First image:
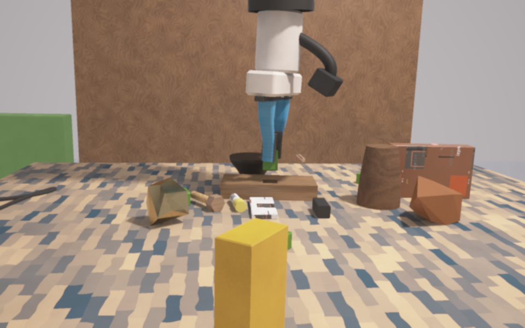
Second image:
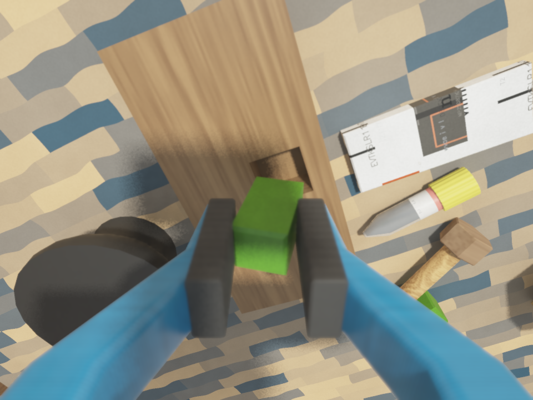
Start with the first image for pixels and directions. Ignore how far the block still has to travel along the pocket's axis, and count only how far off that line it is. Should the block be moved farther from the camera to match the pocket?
No
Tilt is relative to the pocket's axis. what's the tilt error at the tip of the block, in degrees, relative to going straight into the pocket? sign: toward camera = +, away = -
+16°
